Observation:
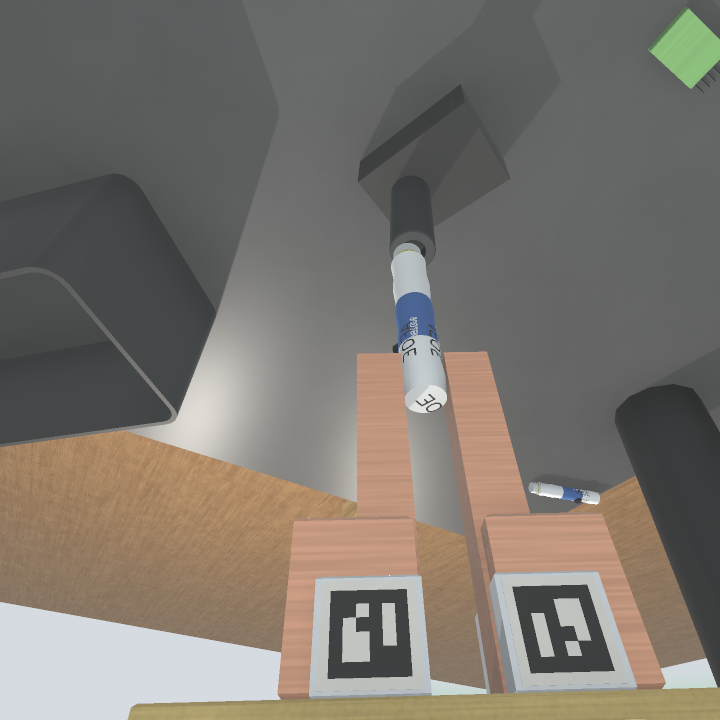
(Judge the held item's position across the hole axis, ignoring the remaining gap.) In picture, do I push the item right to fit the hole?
Yes

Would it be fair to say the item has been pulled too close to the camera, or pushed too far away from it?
pulled

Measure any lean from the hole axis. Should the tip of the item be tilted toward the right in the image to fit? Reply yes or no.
yes
